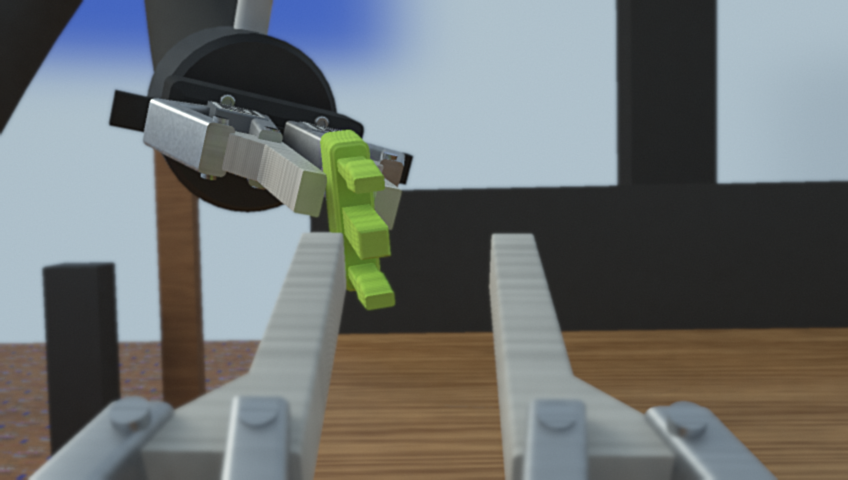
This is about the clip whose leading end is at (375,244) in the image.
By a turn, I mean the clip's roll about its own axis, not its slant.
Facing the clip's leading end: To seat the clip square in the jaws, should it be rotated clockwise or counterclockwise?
Clockwise
